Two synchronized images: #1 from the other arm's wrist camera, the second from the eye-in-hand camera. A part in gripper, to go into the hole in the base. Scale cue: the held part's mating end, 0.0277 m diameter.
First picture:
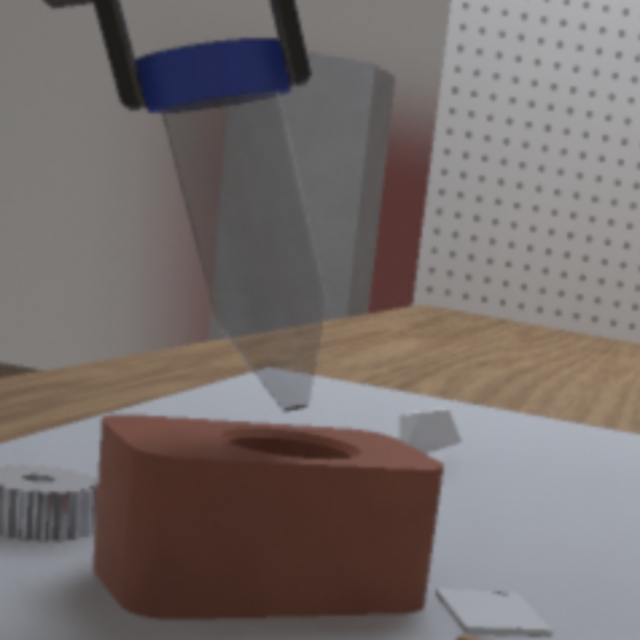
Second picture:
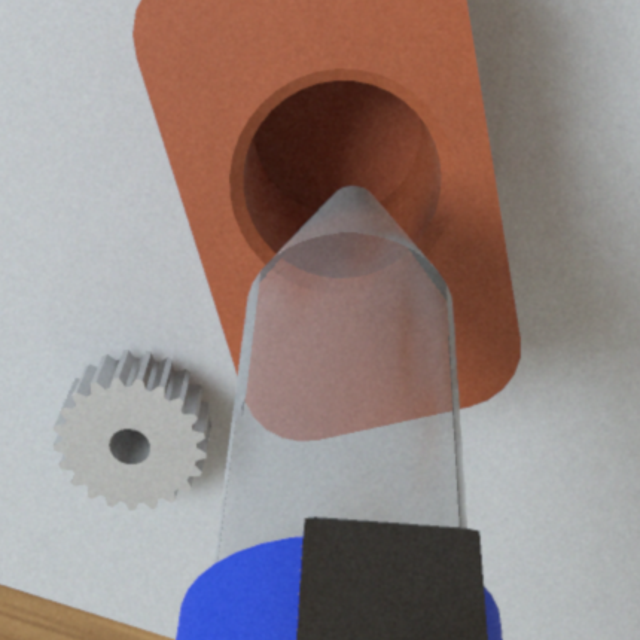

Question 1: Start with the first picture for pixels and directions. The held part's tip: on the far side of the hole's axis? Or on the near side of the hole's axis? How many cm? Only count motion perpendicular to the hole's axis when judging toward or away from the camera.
near side, 0.1 cm

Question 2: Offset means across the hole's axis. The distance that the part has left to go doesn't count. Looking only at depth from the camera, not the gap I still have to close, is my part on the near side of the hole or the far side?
It's on the near side.

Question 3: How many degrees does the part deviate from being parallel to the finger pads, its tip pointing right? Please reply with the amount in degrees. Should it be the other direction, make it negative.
0

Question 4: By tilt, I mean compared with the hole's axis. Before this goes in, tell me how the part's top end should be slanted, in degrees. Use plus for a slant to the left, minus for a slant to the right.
-19°
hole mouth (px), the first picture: (291, 443)
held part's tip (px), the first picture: (295, 408)
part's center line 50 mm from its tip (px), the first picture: (245, 204)
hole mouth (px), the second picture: (342, 187)
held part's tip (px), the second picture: (353, 205)
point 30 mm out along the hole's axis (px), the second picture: (348, 251)
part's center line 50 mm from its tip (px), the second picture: (345, 459)
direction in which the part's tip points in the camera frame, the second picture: [0.04, -0.76, 0.65]
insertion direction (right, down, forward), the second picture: [-0.01, -0.51, 0.86]
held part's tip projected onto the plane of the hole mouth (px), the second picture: (351, 188)
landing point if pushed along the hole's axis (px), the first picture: (292, 444)

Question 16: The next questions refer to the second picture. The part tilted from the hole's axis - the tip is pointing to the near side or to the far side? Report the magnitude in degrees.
near side, 19°

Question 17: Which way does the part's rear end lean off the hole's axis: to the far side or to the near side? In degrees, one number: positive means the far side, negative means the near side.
19
